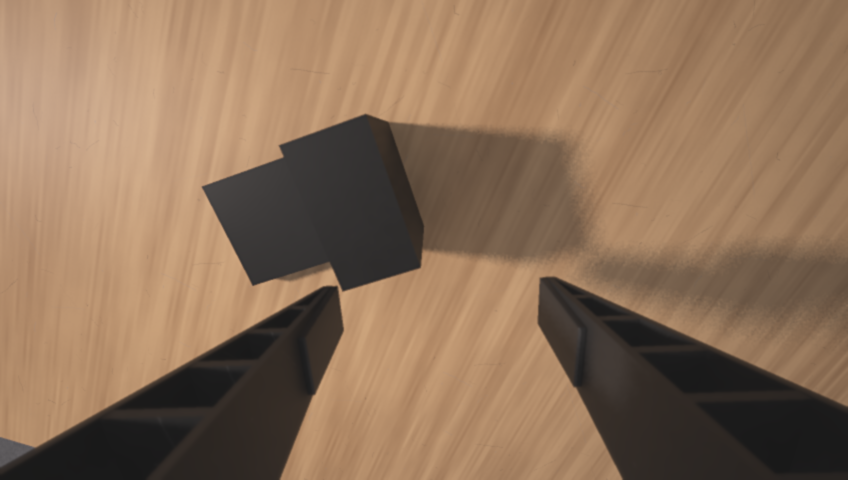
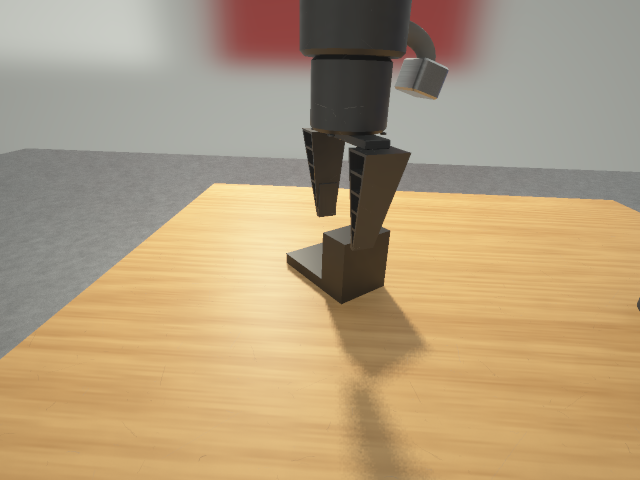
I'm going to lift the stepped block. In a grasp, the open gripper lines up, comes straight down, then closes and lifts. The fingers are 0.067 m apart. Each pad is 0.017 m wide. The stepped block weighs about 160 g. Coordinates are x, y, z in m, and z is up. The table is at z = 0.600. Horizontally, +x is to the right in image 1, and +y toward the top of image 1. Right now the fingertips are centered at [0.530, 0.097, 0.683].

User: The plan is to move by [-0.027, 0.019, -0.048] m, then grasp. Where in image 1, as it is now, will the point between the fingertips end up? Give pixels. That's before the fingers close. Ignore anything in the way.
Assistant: [378, 217]

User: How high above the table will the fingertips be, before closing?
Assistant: 0.034 m

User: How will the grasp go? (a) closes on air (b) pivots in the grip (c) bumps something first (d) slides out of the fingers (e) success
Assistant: e
